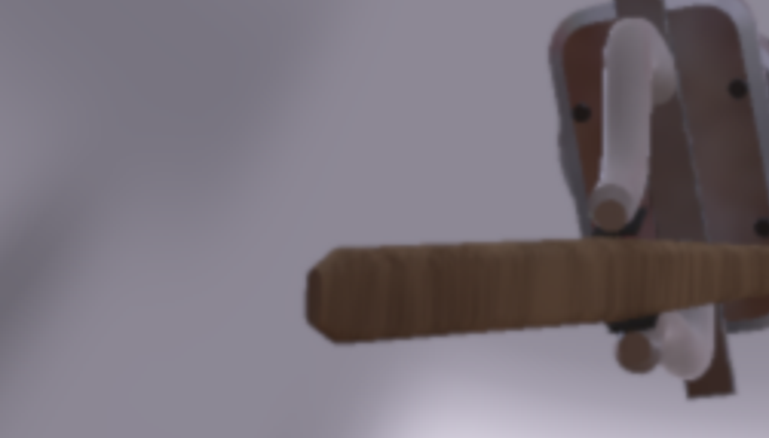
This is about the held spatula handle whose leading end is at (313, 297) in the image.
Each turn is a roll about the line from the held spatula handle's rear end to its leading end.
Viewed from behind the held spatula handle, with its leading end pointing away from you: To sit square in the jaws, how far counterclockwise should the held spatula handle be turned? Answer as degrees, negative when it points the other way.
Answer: -6.8
